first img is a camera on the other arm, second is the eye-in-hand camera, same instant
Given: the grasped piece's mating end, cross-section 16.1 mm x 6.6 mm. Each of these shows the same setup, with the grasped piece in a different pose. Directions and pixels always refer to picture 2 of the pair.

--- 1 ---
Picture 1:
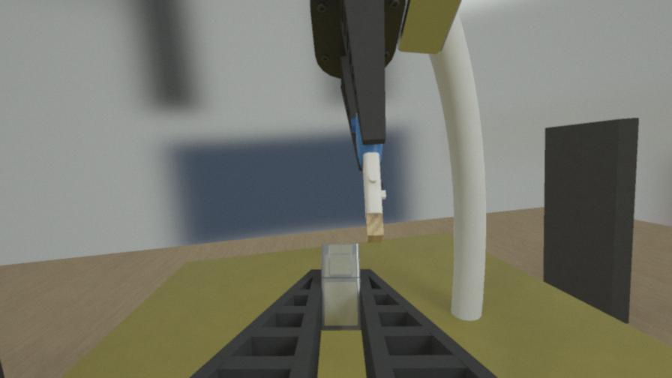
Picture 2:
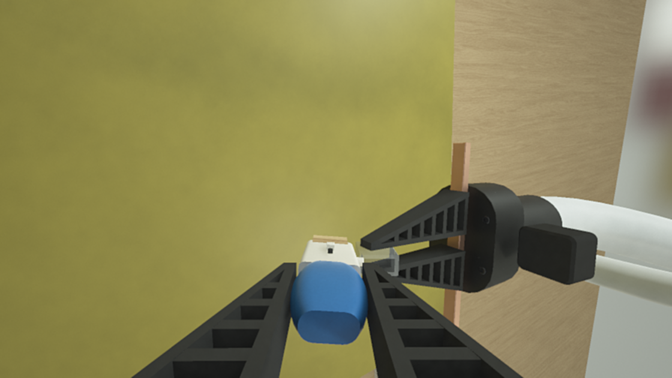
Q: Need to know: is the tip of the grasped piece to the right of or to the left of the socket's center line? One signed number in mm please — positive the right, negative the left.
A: -21.3
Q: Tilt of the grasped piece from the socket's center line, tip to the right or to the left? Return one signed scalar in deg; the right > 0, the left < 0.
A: 0.0
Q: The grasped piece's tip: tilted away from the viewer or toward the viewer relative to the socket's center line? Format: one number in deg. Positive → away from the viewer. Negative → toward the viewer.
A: 0.0
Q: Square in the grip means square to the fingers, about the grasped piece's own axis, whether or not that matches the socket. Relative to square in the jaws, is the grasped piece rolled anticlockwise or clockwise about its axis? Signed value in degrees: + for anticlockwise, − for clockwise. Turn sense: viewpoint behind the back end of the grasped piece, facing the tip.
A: -3.9
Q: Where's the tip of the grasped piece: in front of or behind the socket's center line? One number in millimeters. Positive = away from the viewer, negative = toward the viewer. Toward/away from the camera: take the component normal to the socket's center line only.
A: -21.1
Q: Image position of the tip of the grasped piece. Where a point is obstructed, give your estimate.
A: (329, 242)
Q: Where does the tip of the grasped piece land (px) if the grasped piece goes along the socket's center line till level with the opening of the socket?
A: (329, 237)

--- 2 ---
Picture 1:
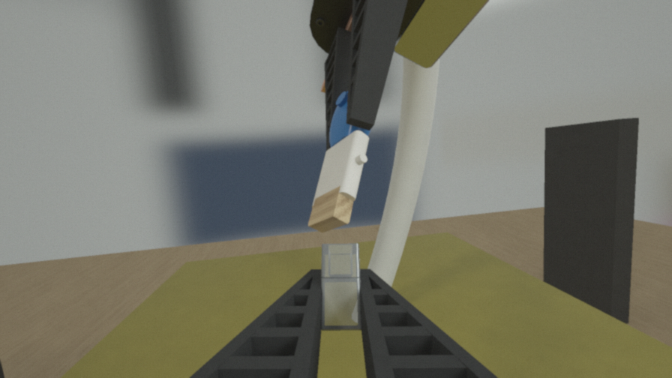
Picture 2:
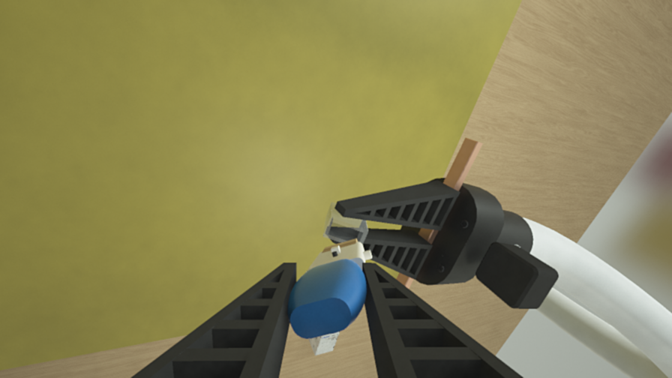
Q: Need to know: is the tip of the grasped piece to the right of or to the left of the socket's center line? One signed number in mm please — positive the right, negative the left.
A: -1.6
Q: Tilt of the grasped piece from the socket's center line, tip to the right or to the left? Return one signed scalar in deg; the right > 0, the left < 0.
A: 4.6
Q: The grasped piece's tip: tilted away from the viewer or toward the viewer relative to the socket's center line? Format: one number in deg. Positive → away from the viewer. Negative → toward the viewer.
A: 14.7
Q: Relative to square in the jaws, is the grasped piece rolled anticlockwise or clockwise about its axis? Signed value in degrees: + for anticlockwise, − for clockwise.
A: 17.3
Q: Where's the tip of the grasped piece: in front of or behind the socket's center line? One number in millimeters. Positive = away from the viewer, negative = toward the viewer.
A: 4.2
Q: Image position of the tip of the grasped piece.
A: (342, 249)
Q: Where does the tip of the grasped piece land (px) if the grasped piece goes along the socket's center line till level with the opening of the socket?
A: (342, 240)
